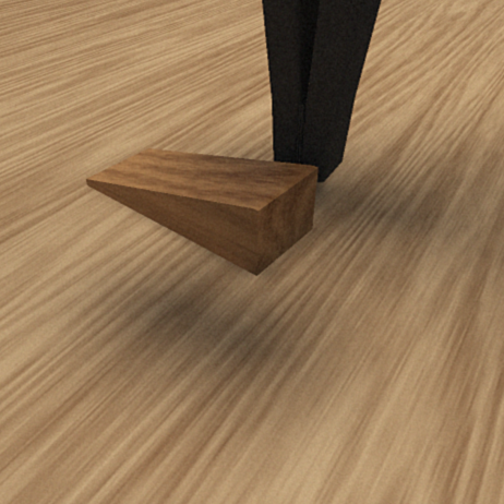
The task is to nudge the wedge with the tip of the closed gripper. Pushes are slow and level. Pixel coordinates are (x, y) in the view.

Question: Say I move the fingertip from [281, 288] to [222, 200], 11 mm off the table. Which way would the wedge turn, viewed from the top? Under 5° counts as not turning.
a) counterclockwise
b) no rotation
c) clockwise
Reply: b

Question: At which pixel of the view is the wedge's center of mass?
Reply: [216, 197]

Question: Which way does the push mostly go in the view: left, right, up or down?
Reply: up
